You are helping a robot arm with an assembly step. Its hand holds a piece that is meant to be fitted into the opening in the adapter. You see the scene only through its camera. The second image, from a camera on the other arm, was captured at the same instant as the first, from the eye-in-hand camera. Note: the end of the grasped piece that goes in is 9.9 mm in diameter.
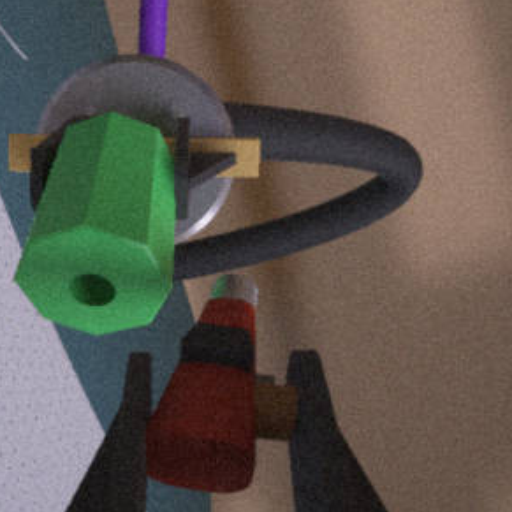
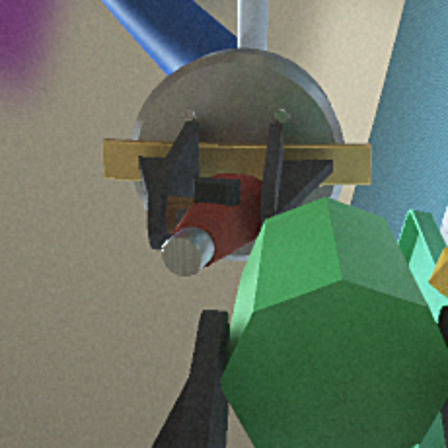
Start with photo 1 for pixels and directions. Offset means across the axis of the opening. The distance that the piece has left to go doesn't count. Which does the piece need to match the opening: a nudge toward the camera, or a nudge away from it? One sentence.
It needs a nudge away from the camera.

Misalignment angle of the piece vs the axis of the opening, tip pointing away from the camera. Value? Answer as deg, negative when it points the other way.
0

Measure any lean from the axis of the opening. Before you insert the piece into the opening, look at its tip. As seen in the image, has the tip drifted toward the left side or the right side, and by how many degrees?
The right side, 11 degrees

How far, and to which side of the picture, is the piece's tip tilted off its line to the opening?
11° to the right
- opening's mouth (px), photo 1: [91, 290]
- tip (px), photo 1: [235, 288]
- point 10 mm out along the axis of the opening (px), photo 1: [85, 323]
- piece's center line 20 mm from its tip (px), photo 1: [220, 358]
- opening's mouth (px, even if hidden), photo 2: [324, 277]
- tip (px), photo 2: [181, 257]
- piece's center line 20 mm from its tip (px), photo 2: [209, 231]
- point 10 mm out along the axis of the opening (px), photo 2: [322, 262]
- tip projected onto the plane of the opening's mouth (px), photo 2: [180, 260]
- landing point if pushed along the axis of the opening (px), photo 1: [234, 282]

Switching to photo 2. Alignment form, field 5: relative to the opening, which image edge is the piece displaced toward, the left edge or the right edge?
Left edge

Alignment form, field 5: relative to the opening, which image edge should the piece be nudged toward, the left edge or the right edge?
Right edge

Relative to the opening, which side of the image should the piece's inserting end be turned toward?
Right

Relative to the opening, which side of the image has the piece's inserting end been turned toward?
Left

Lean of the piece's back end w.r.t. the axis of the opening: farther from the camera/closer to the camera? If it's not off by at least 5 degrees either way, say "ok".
ok

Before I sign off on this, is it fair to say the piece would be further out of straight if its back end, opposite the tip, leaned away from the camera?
No
